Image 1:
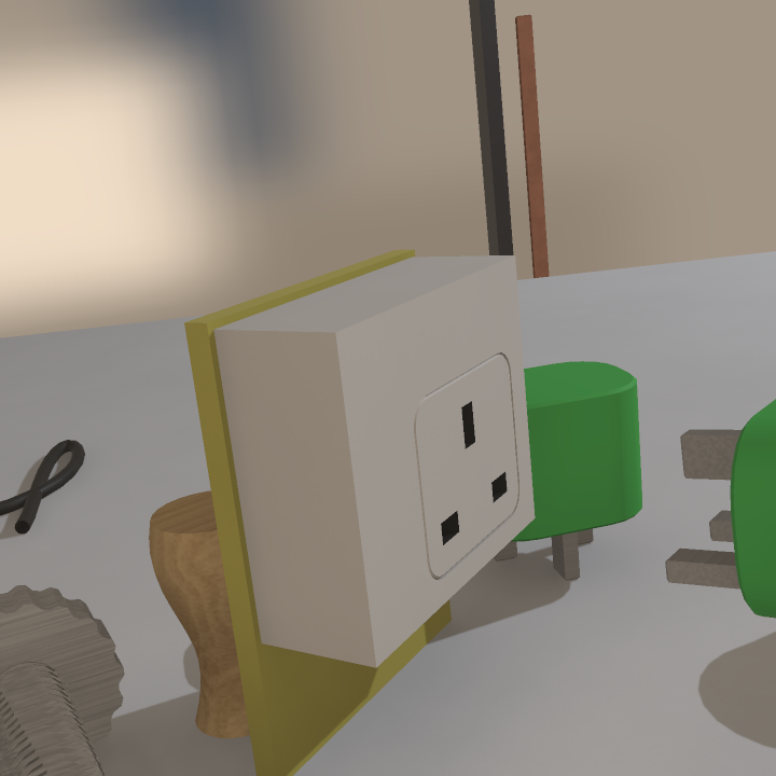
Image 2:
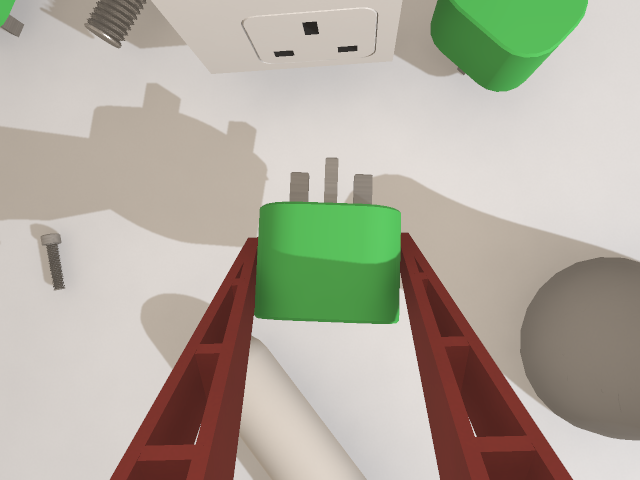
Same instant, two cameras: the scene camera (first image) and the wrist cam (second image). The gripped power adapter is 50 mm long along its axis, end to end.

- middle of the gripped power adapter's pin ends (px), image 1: (689, 494)
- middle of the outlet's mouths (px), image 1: (471, 461)
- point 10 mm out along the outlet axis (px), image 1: (518, 465)
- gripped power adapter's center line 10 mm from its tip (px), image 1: (744, 496)
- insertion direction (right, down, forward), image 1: [-0.85, -0.05, 0.52]
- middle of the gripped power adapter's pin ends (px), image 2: (331, 167)
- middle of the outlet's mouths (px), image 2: (313, 39)
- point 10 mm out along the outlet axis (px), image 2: (314, 69)
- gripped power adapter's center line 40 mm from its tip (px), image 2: (327, 288)
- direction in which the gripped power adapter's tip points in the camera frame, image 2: [0.04, -0.99, 0.12]
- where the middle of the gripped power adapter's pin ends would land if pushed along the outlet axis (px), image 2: (326, 43)
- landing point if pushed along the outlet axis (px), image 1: (482, 473)

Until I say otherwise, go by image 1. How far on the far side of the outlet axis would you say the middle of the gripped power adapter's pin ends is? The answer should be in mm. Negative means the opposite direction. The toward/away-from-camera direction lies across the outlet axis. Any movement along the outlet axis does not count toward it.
5

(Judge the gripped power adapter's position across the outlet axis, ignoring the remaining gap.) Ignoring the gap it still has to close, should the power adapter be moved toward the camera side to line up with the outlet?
Yes

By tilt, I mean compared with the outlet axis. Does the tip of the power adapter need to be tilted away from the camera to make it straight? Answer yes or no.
no

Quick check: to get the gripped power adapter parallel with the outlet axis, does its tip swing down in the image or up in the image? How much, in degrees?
up, 3°

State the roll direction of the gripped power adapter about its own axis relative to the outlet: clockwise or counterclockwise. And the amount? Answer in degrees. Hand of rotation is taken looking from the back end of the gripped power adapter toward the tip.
clockwise, 4°

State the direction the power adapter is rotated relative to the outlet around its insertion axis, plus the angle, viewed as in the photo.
clockwise, 4°
